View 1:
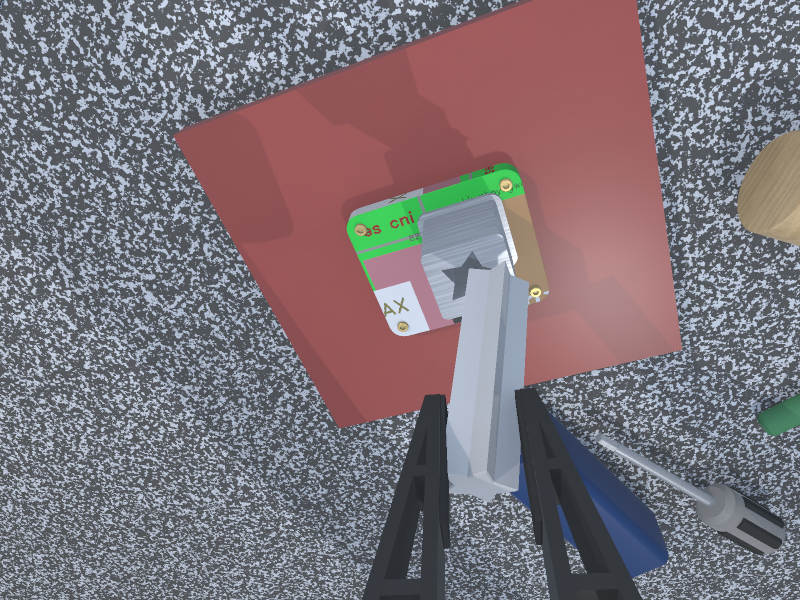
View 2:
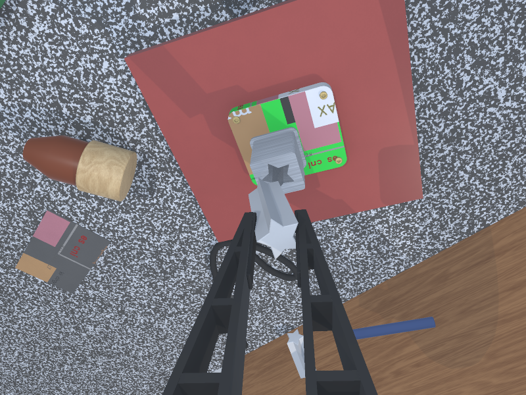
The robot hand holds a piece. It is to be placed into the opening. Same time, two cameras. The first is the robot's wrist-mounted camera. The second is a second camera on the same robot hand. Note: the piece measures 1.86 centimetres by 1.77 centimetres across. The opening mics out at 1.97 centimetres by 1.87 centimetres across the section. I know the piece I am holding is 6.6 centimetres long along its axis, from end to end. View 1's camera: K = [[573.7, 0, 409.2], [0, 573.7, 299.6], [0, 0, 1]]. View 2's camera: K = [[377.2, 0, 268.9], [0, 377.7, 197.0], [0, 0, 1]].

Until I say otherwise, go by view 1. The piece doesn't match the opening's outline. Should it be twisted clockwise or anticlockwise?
anticlockwise
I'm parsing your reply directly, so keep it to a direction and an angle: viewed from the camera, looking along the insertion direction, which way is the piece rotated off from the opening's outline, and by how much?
clockwise 12.2°
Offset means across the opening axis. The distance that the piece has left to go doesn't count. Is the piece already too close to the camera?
Yes
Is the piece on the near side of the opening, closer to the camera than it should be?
Yes
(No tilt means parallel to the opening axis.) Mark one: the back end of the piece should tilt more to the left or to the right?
right
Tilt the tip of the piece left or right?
Left
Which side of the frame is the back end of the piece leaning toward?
Left
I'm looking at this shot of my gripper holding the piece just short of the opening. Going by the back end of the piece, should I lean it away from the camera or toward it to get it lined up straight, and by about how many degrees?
Toward the camera, 16.5°
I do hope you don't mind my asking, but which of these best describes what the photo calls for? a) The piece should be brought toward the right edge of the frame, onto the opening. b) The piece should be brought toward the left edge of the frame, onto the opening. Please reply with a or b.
b
